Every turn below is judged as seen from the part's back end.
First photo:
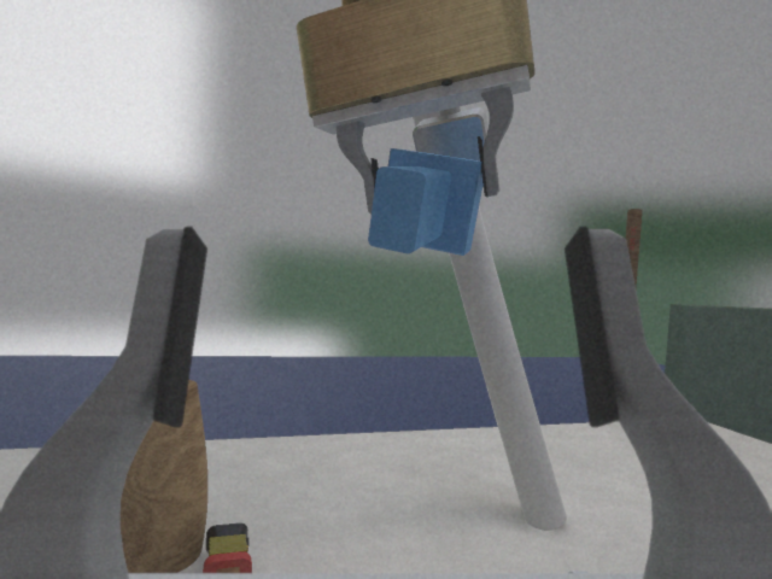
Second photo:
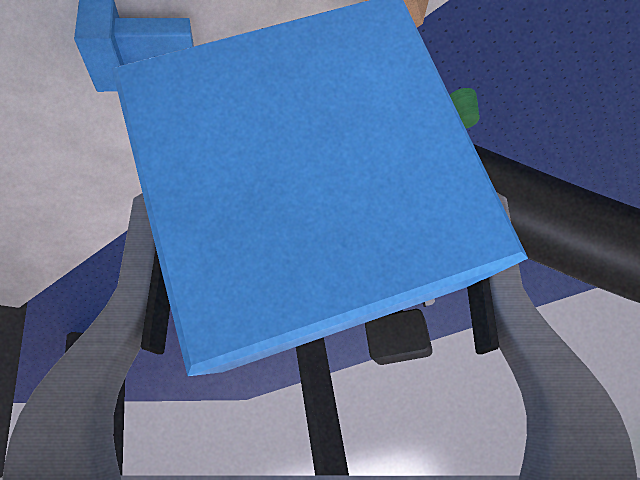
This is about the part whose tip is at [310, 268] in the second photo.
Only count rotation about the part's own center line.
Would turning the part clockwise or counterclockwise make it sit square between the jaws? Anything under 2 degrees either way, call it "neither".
Clockwise
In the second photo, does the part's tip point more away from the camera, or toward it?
Away
